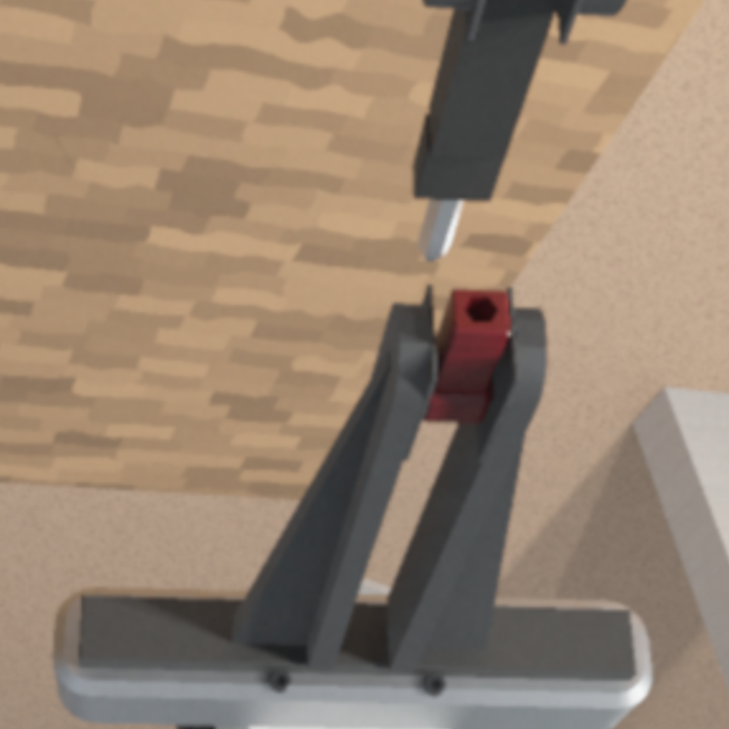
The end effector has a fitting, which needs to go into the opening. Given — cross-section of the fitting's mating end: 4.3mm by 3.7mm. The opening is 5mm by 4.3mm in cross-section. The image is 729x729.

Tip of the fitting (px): x=429, y=256
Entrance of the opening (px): x=481, y=309
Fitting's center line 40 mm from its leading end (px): x=495, y=35
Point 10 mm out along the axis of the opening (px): x=497, y=266
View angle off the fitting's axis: 37.0°
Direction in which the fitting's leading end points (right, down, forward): [-0.05, 0.38, 0.92]
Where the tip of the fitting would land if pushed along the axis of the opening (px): x=419, y=290
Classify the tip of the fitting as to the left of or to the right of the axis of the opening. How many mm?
Left, 8.9 mm
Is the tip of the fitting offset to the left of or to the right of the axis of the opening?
Left
